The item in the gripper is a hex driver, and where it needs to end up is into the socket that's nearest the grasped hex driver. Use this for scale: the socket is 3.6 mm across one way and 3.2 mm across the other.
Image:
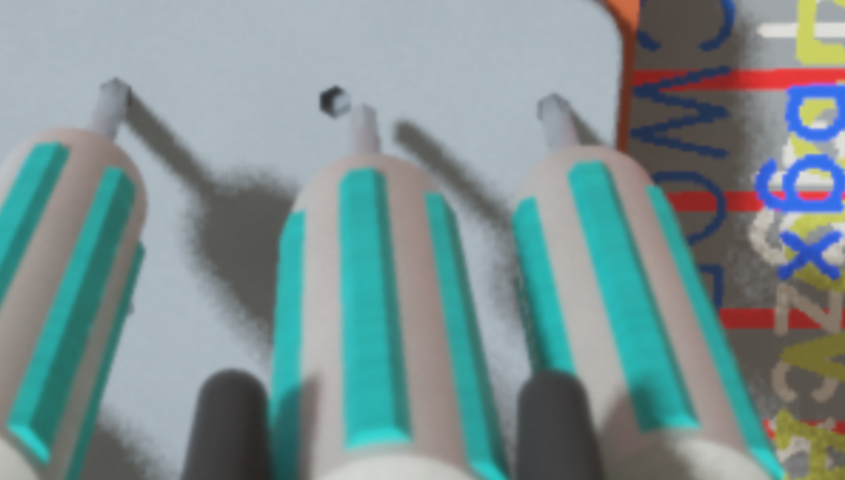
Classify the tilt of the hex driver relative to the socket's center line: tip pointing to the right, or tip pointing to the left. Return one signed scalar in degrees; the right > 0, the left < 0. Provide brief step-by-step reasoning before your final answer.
Tip at (362, 117)
50 mm back along its center line: (374, 273)
If it were straight, that would be at (360, 294)
The difference has a component of 12.9 px to the right
At about 13.03 px/mm, that's 12.9 / 13.03 = 1.0 mm
Its tail end leans asin(1.0 / 50) = 1° that way, so its tip points to the left
So: -1
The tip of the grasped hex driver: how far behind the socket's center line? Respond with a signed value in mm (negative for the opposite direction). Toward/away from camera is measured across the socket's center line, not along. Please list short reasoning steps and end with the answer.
Tip at (362, 117), socket at (335, 102)
Gap along the axis ≈ 11.1 mm
Pushed straight in, it lands at (363, 88)
Its miss has a component of 15.1 px toward the viewer
Scale that way ≈ 9.46 px/mm
Offset = 15.1 / 9.46 = 1.6 mm
So: -1.6
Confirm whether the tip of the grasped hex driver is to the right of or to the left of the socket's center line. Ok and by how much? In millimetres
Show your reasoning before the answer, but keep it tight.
Tip at (362, 117), socket at (335, 102)
Gap along the axis ≈ 11.1 mm
Pushed straight in, it lands at (363, 88)
Its miss has a component of 27.2 px to the right
Scale that way ≈ 9.66 px/mm
Offset = 27.2 / 9.66 = 2.8 mm
So: 2.8 mm right
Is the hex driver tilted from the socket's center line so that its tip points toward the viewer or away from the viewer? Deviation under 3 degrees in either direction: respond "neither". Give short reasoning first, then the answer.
Tip at (362, 117)
50 mm back along its center line: (374, 273)
If it were straight, that would be at (360, 294)
The difference has a component of 21.0 px toward the viewer
At about 12.28 px/mm, that's 21.0 / 12.28 = 1.7 mm
Its tail end leans asin(1.7 / 50) = 2° that way, so its tip points away from the viewer
So: neither
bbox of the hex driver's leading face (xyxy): [349, 103, 376, 131]
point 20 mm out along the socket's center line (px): (332, 158)
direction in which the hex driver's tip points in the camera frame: [-0.03, -0.38, 0.92]
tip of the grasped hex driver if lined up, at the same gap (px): (333, 132)
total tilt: 2 degrees
